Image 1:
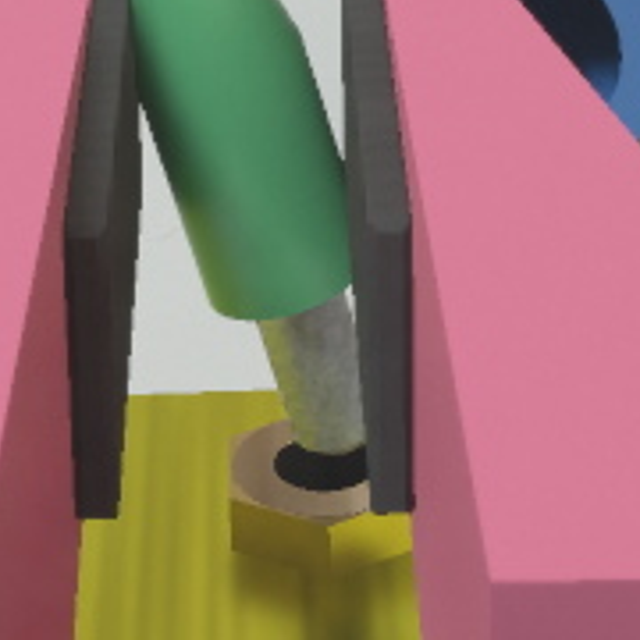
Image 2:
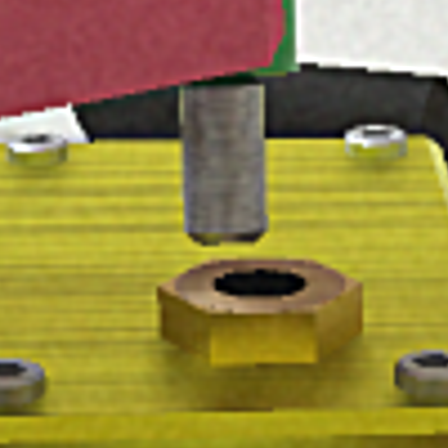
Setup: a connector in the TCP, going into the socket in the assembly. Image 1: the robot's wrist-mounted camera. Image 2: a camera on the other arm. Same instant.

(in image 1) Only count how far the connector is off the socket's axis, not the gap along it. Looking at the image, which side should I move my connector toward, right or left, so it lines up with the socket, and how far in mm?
Left, 1.1 mm
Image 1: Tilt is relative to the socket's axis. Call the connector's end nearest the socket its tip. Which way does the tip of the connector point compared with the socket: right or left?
Right
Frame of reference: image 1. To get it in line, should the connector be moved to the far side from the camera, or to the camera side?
To the far side from the camera, 2.2 mm.
